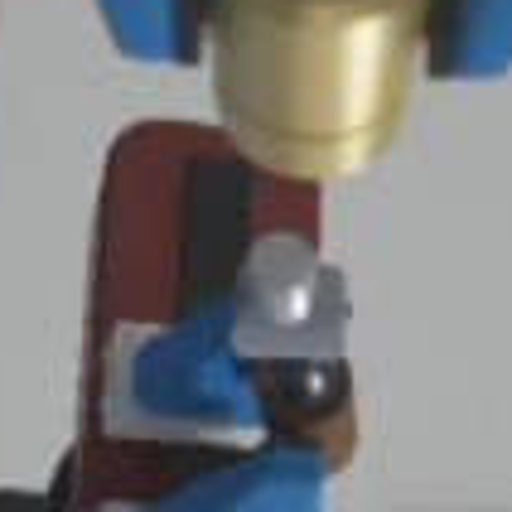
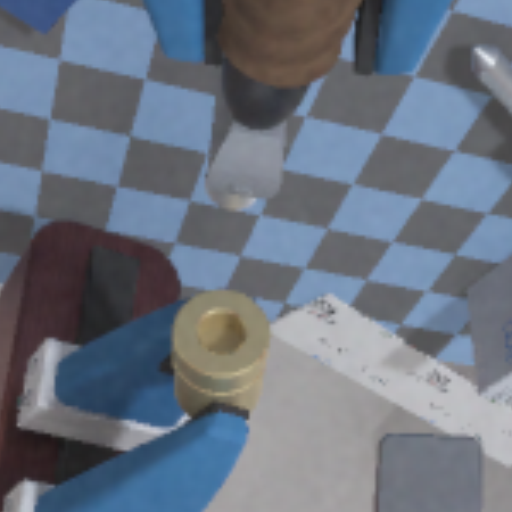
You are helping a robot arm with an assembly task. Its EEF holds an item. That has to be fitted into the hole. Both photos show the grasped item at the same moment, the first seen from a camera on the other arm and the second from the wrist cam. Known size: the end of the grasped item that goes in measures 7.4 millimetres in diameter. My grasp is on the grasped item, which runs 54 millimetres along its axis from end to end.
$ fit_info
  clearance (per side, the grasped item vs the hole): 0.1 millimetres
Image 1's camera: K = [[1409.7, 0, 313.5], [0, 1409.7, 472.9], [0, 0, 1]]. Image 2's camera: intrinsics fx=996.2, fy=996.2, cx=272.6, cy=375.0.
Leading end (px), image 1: (280, 260)
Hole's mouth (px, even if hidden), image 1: (312, 89)
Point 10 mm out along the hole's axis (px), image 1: (309, 145)
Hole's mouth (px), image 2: (221, 331)
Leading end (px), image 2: (232, 185)
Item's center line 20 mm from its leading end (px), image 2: (258, 100)
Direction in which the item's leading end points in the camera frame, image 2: [-0.19, 0.30, 0.93]
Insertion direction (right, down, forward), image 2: [-0.08, 0.40, 0.91]
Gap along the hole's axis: 38 mm
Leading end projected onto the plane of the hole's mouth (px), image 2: (222, 317)
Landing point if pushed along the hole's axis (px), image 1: (281, 87)

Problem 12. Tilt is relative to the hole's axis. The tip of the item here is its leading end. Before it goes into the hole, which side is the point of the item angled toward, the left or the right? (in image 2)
It's angled toward the left.

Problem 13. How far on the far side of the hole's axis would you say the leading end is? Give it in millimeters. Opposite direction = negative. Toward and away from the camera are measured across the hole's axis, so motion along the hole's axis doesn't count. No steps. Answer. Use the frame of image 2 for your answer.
3

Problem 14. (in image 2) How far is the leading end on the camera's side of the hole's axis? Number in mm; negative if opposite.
-3

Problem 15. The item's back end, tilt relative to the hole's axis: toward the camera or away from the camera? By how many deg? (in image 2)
6 degrees toward

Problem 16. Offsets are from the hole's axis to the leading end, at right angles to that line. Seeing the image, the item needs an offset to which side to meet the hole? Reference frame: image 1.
The right
